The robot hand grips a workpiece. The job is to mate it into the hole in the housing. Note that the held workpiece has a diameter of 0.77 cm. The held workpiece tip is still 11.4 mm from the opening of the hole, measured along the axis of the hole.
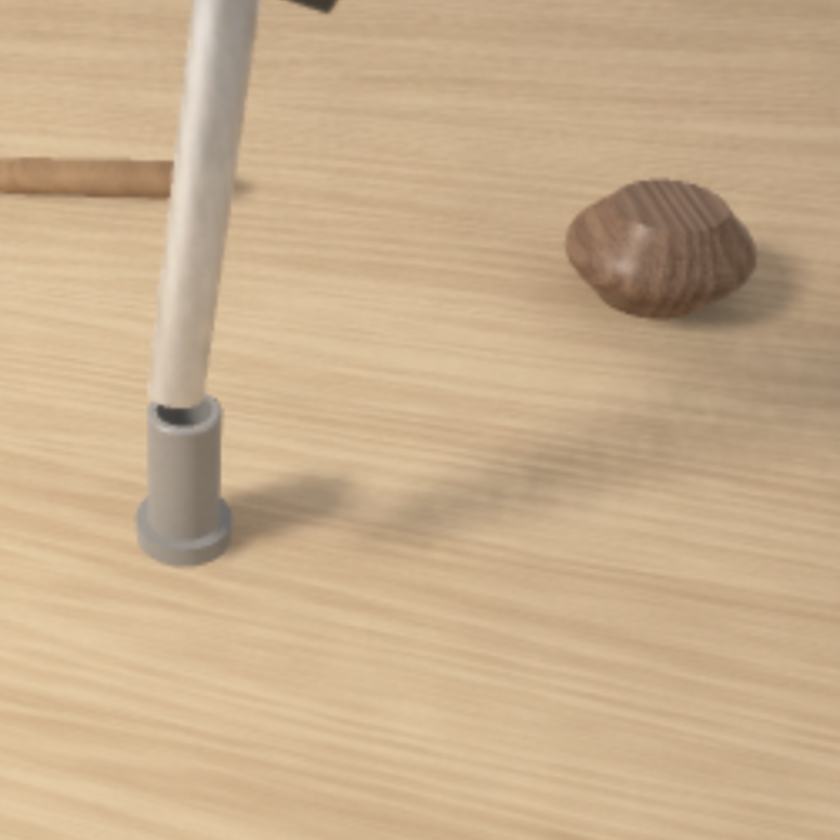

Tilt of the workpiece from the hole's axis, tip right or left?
left
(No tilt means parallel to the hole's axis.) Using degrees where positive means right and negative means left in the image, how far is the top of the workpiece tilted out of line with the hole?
6°
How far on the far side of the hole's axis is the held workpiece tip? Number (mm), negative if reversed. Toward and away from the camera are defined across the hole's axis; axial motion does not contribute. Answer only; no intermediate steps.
-11.4
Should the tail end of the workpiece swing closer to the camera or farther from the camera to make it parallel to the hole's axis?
closer
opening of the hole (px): x=184, y=409
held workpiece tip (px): x=175, y=394
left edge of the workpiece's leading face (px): x=147, y=391
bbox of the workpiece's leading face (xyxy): [147, 380, 203, 408]
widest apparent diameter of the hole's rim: 56 px
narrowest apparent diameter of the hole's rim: 34 px
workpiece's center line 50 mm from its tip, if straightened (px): x=175, y=37
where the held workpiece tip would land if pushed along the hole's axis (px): x=175, y=458
